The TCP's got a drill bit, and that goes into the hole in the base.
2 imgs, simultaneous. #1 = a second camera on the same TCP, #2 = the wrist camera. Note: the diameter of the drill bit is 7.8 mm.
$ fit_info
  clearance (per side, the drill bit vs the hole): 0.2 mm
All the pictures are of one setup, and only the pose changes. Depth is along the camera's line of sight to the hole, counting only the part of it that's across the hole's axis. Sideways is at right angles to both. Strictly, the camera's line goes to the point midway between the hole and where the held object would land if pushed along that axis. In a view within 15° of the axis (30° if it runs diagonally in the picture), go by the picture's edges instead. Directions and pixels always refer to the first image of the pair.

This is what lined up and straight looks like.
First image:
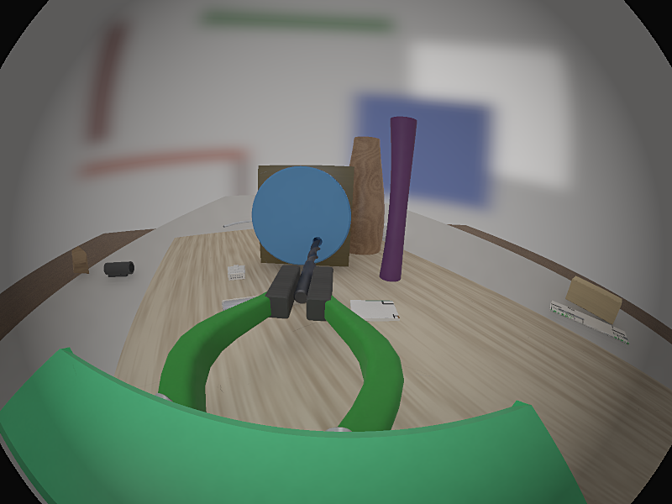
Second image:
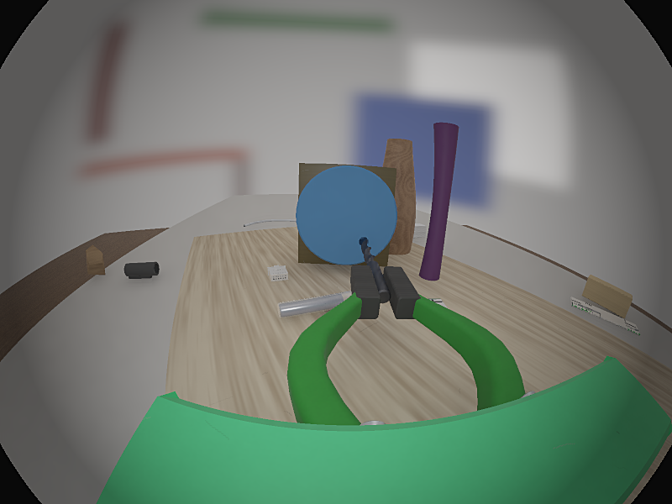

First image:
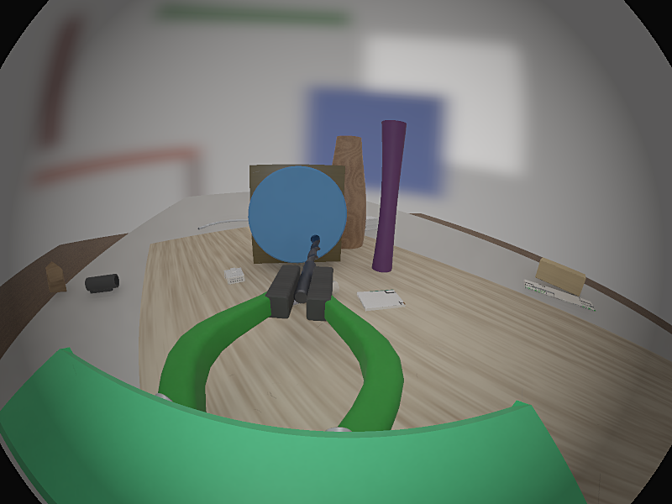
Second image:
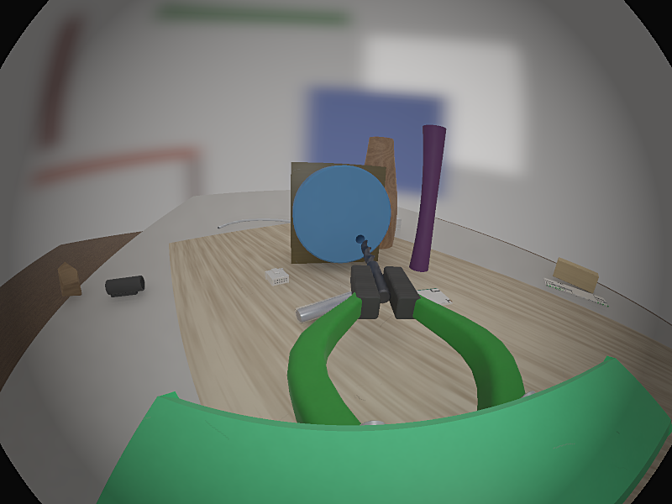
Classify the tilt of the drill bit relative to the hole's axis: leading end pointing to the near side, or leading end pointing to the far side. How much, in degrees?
far side, 4.8°

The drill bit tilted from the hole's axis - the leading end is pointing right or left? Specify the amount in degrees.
right, 10.1°
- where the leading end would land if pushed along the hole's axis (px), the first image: x=315, y=239

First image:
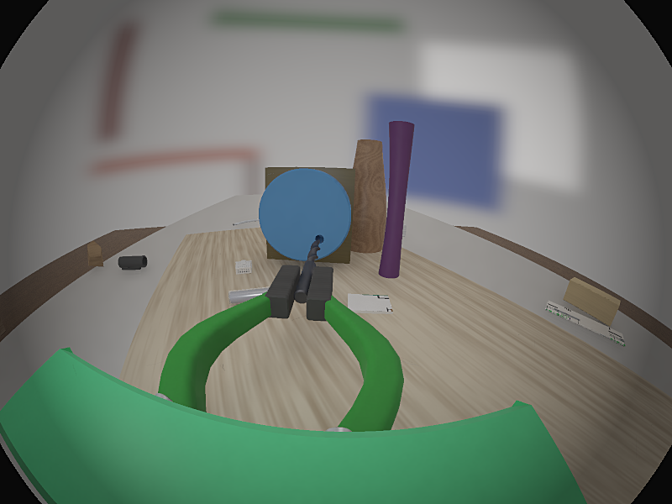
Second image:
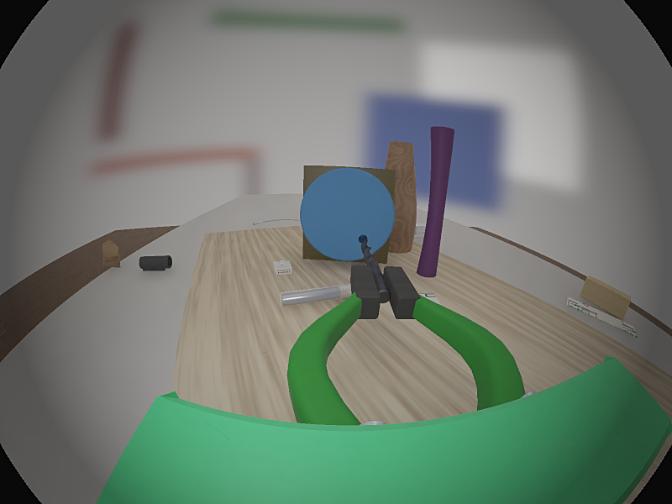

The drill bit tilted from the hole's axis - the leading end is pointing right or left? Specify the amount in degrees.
left, 2.4°
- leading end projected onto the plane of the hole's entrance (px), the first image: x=319, y=237
